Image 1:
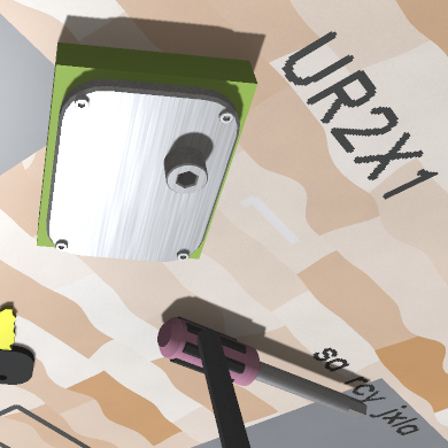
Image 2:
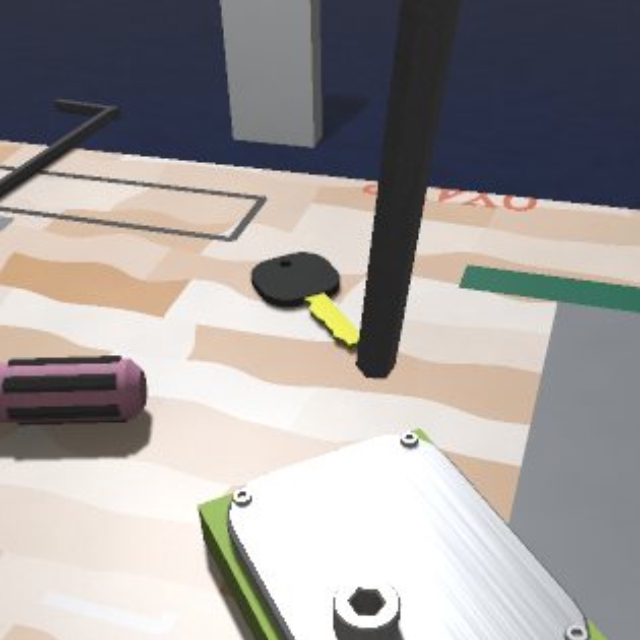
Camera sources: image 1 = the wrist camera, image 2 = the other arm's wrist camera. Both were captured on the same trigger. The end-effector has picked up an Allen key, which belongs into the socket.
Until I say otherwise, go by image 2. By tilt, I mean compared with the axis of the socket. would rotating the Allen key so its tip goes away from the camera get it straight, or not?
no

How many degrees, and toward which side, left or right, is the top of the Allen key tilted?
5 degrees, right

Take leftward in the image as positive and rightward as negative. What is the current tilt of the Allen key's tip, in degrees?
5°

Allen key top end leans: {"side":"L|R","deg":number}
{"side":"R","deg":5}

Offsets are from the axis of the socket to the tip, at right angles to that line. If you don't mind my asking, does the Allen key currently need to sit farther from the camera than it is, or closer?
closer
